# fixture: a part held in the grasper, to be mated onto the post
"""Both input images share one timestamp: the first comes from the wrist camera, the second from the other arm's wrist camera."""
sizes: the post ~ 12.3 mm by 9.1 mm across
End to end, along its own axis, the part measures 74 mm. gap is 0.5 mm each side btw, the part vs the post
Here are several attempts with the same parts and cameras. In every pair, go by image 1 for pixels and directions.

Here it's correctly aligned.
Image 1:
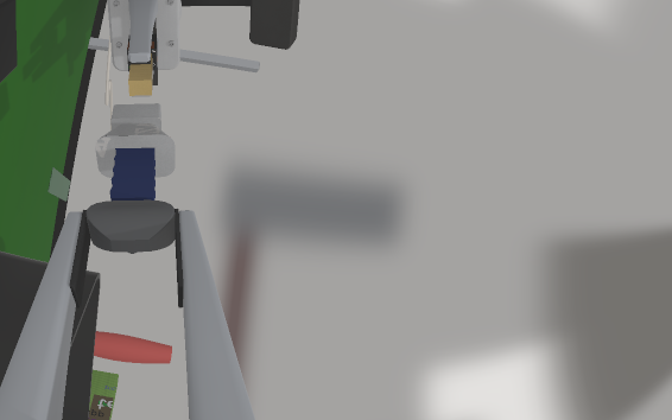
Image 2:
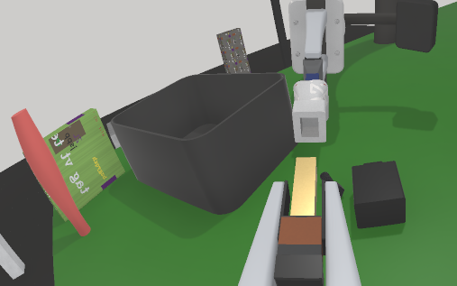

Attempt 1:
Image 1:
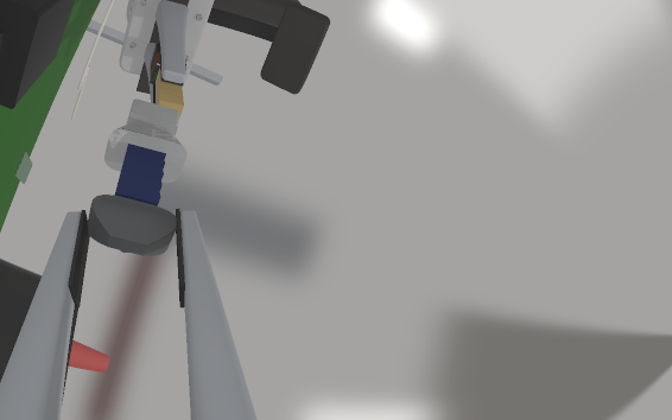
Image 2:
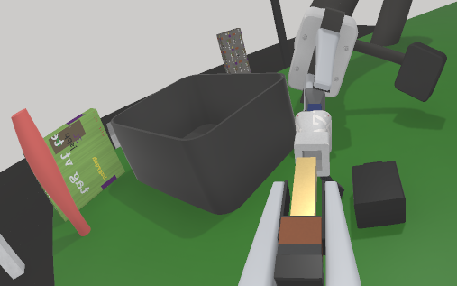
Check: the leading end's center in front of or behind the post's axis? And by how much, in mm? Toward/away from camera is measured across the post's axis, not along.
in front, 4 mm
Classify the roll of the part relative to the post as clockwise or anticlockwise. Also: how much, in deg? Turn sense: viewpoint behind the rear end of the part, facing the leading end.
0°
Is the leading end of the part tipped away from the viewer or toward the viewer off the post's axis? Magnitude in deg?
away, 1°
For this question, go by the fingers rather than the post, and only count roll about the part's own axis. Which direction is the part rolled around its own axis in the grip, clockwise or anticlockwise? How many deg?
clockwise, 16°
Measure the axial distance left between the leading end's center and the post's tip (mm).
15 mm

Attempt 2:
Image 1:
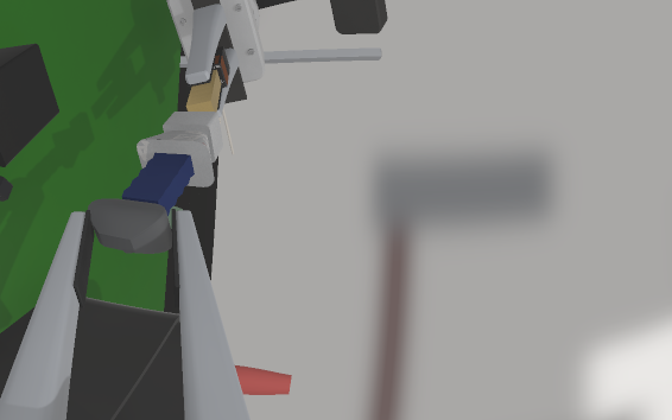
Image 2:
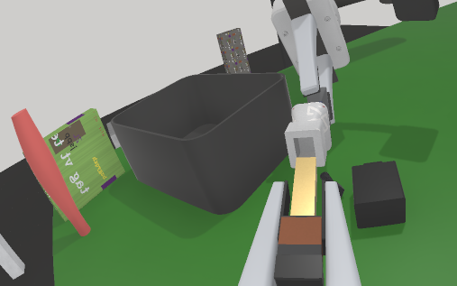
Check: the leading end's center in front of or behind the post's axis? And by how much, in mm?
behind, 1 mm
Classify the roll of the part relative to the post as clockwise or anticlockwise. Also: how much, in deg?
clockwise, 6°
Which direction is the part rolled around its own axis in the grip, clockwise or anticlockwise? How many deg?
anticlockwise, 12°
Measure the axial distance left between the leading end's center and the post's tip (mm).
13 mm

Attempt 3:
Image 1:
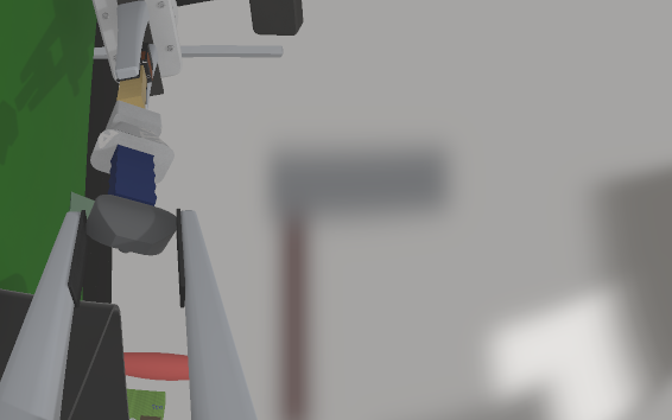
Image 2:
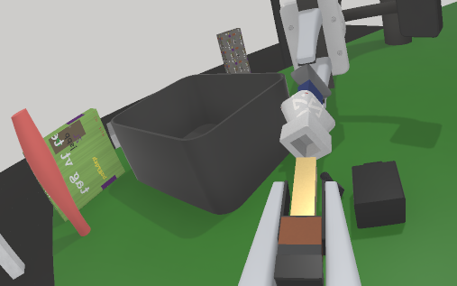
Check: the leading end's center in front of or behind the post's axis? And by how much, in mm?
behind, 1 mm
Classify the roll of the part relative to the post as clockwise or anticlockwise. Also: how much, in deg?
clockwise, 34°
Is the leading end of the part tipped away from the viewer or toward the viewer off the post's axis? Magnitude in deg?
away, 1°
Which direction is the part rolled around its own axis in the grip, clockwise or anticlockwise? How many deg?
clockwise, 24°
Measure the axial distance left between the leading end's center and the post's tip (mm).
14 mm
